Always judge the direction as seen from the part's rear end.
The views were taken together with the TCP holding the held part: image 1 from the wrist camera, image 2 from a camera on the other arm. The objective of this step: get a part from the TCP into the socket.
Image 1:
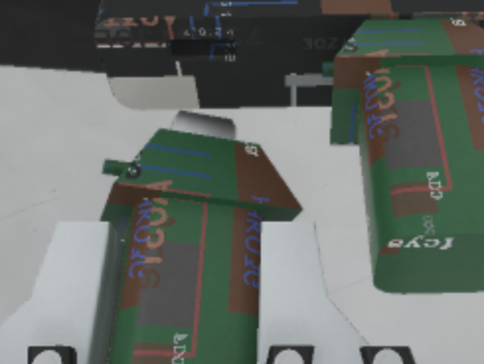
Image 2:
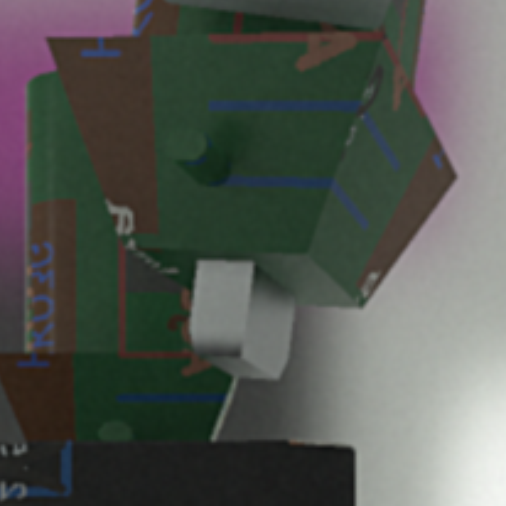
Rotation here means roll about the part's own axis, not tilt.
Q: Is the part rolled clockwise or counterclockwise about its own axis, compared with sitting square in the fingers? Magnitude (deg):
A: 20° clockwise
